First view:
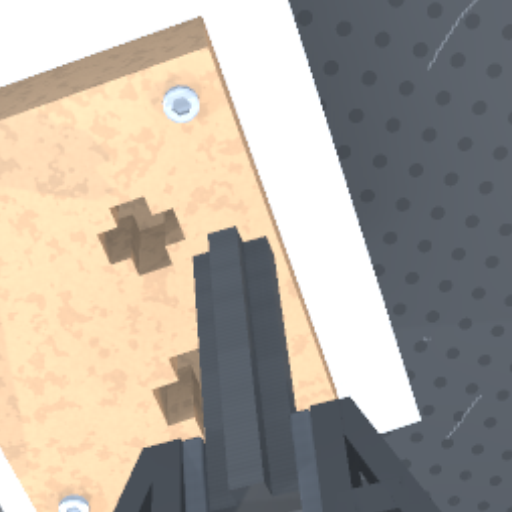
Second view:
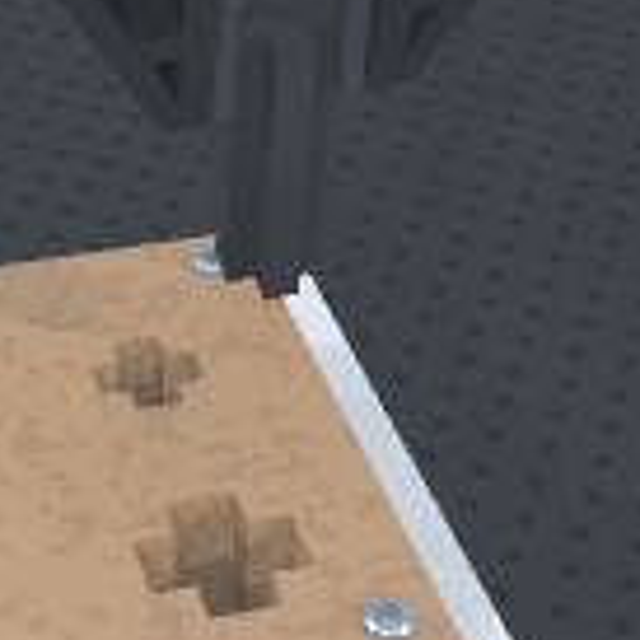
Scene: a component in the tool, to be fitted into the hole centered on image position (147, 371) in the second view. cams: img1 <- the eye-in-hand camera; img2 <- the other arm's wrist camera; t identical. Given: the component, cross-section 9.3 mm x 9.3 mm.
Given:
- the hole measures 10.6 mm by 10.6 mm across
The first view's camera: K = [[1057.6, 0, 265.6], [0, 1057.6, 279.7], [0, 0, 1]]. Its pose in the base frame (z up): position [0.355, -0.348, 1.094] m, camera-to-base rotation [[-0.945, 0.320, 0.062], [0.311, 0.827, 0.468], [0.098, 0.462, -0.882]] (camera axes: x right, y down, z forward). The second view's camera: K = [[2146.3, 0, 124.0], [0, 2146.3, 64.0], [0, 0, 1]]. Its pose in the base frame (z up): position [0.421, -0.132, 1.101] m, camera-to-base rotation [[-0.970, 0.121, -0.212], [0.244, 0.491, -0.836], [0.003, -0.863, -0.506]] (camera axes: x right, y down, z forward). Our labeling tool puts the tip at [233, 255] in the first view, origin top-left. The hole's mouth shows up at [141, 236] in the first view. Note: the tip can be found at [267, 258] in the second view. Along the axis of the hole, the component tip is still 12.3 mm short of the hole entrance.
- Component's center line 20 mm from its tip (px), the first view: [247, 387]
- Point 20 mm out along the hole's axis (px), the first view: [140, 311]
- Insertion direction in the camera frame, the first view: [-0.10, -0.46, 0.88]
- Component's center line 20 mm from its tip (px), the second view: [274, 128]
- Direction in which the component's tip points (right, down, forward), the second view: [0.02, 0.65, 0.76]
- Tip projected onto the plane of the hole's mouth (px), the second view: [262, 359]
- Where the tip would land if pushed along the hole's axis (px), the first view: [226, 214]
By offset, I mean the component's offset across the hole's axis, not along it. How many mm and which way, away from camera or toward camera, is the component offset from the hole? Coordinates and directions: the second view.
3 mm away from the camera.
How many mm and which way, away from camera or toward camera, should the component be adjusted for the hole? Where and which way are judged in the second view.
3 mm toward the camera.
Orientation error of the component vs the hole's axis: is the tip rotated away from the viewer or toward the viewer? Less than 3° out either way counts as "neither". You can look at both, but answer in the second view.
Away
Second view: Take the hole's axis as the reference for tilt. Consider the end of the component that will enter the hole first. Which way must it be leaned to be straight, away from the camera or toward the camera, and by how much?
Toward the camera, 19.2°
